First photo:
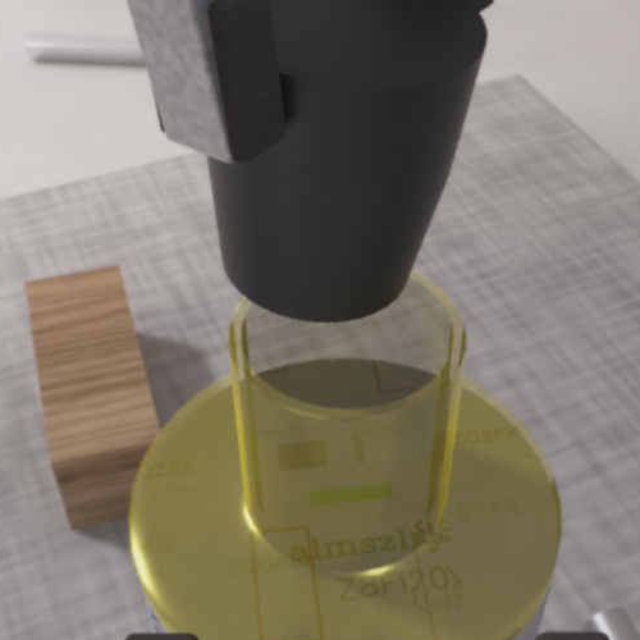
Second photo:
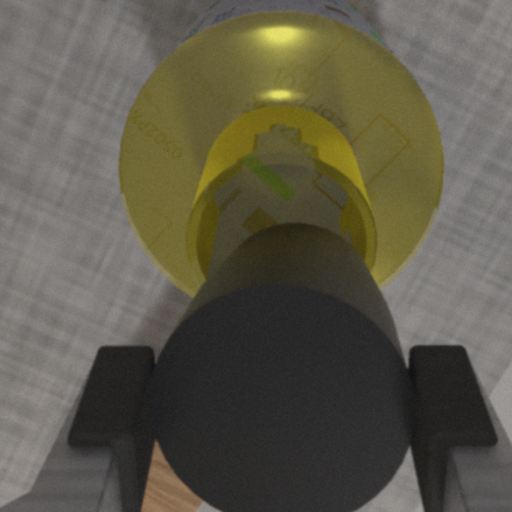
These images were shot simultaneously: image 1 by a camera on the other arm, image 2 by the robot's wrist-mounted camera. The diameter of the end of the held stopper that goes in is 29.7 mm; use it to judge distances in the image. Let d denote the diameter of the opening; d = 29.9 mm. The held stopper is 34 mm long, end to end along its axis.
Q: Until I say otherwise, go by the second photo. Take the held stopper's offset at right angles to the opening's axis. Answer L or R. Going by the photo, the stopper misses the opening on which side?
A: R
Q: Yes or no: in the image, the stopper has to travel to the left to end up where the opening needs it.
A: Yes
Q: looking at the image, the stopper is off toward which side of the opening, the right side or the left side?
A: the right side
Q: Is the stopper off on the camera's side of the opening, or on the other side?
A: the other side
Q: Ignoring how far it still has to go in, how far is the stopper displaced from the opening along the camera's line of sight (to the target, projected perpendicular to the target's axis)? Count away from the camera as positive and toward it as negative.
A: +3.5 mm
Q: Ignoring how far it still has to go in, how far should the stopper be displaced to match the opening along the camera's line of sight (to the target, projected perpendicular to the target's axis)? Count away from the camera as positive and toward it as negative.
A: -3.5 mm
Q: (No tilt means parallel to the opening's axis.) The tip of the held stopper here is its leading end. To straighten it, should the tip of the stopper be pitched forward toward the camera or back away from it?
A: The tip should be pitched forward toward the camera.
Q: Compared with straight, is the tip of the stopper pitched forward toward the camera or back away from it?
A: The tip is pitched back away from the camera.
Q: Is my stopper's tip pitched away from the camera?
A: Yes.
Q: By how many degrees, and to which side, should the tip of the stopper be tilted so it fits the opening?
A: 4° to the left
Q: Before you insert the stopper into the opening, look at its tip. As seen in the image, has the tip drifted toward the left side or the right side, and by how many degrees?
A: The right side, 4 degrees
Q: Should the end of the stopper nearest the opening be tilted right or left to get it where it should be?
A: left
